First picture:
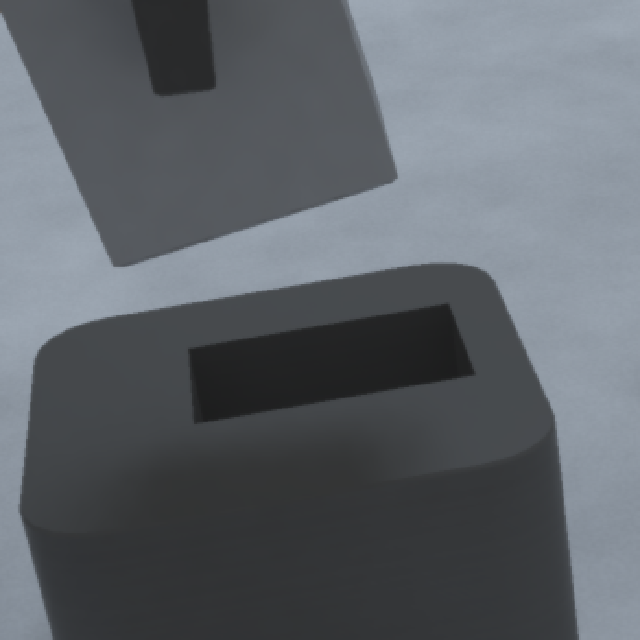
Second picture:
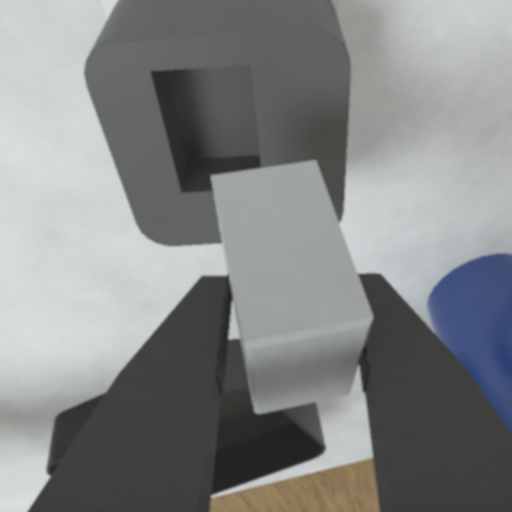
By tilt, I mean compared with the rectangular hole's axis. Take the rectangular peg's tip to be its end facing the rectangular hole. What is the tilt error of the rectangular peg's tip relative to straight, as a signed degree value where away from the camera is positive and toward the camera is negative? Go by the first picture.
+10°
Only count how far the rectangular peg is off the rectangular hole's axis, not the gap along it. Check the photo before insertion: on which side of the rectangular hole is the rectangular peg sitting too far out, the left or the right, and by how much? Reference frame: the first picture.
The left, 6.3 mm
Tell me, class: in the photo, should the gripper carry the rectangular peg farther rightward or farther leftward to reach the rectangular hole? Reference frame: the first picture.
It should carry it farther rightward.
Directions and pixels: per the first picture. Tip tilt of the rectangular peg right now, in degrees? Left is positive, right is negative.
-9°
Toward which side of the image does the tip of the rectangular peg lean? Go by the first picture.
Right
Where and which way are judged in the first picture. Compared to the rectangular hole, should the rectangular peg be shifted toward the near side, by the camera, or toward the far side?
Toward the far side, 15.8 mm.
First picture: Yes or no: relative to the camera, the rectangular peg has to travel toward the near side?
No
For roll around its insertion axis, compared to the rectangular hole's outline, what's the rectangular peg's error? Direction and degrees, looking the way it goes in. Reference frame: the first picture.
Clockwise 2°
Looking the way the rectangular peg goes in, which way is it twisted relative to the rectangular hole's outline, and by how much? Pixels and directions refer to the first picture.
Clockwise, 2°
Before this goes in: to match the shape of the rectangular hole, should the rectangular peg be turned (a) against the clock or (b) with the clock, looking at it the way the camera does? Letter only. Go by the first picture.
a
